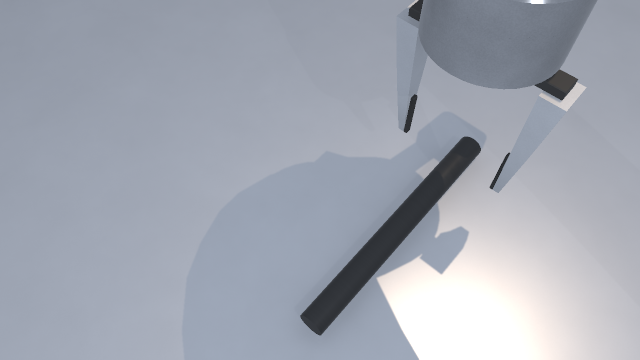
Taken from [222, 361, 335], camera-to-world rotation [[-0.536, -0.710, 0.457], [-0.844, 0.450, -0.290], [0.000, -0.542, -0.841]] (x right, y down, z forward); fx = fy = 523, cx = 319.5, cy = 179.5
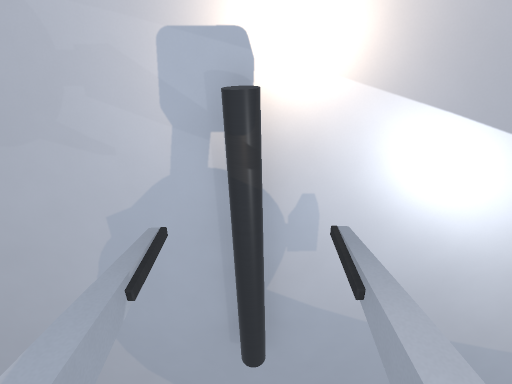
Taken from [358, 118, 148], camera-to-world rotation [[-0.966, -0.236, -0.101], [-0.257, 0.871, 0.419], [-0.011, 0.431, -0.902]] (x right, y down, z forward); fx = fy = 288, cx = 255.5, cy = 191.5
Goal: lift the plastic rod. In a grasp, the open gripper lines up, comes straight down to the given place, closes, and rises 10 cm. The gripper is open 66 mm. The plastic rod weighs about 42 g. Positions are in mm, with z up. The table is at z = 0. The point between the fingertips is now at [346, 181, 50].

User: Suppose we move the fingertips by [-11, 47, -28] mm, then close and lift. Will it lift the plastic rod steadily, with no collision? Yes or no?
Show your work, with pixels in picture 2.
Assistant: Open fingertips: [189, 275] and [306, 274]
Their height above the table: 21 mm
Way in: clear.
Between the pads: nothing. They close 3 mm short of it.
Answer: No

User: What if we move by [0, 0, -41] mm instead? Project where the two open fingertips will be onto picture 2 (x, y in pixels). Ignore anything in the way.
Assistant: [189, 188] and [313, 187]

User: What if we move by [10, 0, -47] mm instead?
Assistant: [174, 180] and [294, 178]

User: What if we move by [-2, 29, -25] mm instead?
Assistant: [177, 250] and [302, 249]

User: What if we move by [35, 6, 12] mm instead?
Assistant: [60, 241] and [240, 240]

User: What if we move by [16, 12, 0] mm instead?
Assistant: [125, 245] and [282, 244]
